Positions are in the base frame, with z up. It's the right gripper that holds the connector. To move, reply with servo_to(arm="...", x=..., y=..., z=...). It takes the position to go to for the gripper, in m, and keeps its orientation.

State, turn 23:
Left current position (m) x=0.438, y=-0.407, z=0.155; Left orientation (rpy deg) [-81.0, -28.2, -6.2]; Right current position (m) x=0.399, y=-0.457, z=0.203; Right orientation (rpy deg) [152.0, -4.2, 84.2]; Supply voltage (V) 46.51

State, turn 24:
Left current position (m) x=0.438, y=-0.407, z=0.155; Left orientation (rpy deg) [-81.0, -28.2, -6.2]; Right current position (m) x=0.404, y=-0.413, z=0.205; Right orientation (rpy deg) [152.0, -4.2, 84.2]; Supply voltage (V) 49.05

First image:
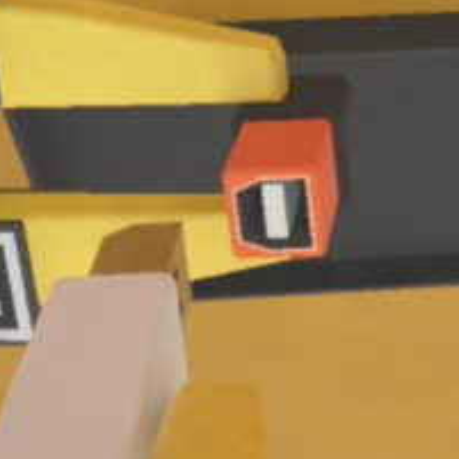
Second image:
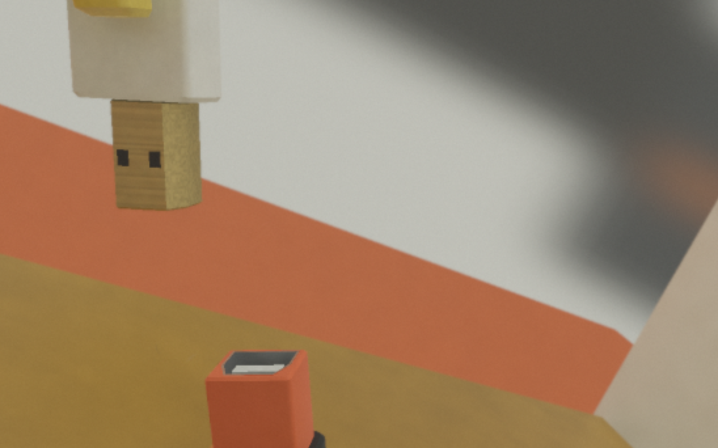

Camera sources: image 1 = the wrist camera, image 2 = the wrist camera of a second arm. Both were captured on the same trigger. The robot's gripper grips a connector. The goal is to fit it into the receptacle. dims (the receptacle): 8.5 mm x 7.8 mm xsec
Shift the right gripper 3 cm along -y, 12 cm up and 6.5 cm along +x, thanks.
servo_to(arm="right", x=0.469, y=-0.443, z=0.325)
